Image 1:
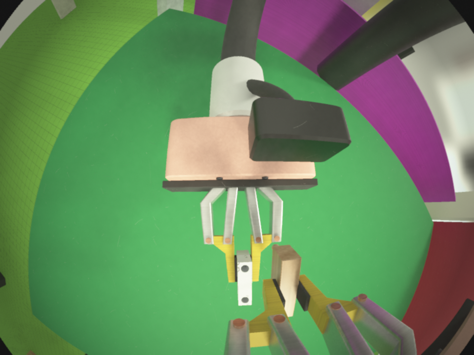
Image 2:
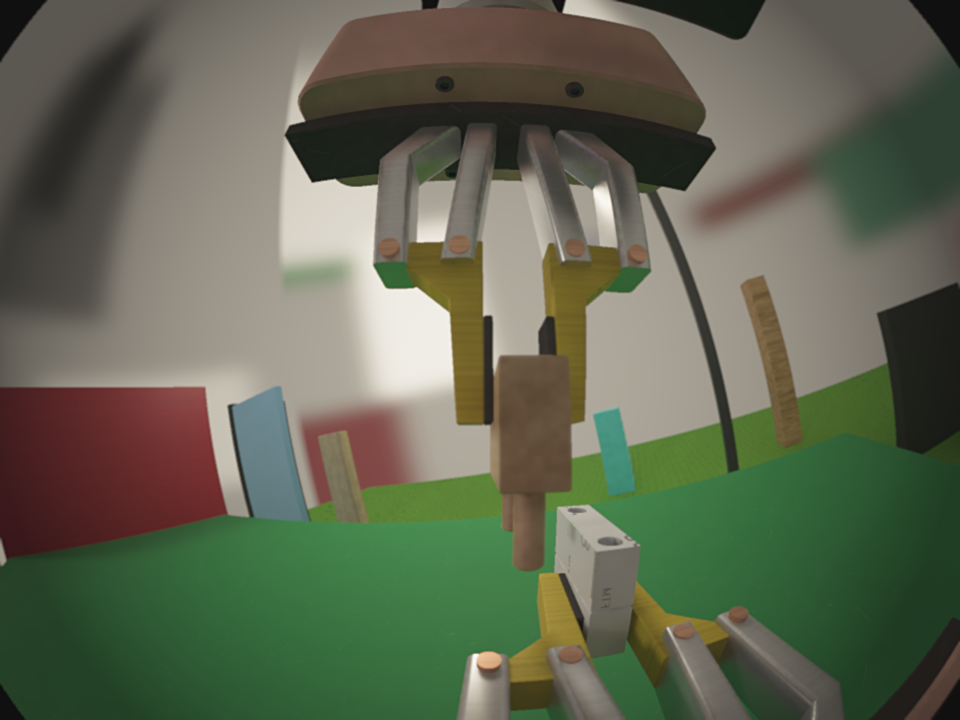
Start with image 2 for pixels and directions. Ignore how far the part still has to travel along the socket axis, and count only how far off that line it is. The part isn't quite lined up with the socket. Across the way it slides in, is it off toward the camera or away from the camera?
toward
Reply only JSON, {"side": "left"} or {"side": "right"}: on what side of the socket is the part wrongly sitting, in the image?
{"side": "left"}
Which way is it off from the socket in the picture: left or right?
Left
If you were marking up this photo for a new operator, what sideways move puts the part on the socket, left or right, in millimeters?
Right, 16.2 mm
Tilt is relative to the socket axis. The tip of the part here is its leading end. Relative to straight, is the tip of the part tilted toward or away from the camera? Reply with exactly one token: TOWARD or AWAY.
TOWARD
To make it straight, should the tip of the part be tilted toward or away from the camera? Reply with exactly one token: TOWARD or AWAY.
AWAY
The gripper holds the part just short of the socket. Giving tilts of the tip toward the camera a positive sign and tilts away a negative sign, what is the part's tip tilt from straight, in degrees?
+5°
